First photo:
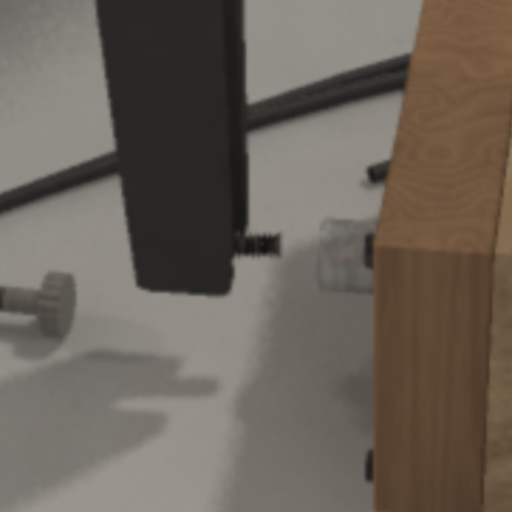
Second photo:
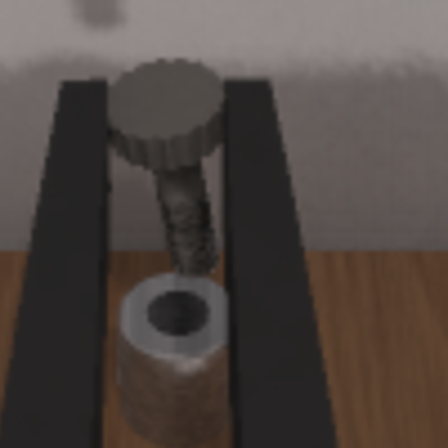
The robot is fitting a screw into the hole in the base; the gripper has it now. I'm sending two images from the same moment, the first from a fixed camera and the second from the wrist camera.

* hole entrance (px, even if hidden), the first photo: (320, 254)
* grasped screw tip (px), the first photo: (281, 245)
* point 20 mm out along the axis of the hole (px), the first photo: (206, 245)
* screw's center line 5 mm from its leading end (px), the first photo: (252, 245)
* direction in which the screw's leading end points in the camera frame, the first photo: [1.00, -0.01, -0.02]
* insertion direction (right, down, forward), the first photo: [0.99, 0.09, -0.13]
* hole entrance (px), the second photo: (178, 312)
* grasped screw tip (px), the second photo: (196, 262)
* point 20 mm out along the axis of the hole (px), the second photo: (178, 167)
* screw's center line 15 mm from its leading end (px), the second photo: (174, 152)
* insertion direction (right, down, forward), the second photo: [0.00, 0.81, 0.59]
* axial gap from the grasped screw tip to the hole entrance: 7 mm
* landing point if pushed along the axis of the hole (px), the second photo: (195, 312)
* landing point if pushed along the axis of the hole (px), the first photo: (322, 248)
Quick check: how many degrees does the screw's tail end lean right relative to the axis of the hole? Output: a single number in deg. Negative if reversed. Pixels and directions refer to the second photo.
-8
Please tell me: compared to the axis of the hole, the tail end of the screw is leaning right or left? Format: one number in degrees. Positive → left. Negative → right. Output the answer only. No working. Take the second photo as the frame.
8
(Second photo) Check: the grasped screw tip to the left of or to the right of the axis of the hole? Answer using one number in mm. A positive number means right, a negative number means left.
2
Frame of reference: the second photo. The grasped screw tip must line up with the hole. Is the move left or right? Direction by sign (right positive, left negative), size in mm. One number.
-2
